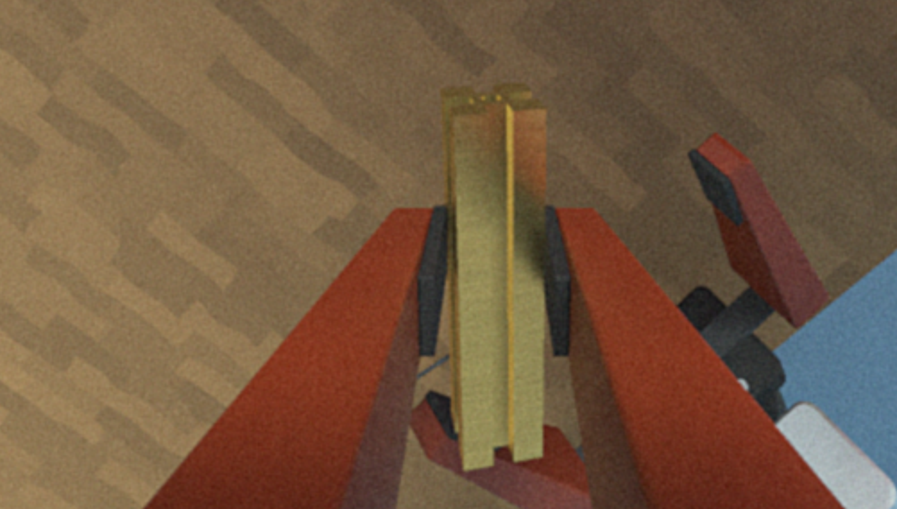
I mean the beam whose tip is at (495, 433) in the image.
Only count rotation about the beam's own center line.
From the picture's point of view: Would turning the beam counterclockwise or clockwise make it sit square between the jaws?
Clockwise
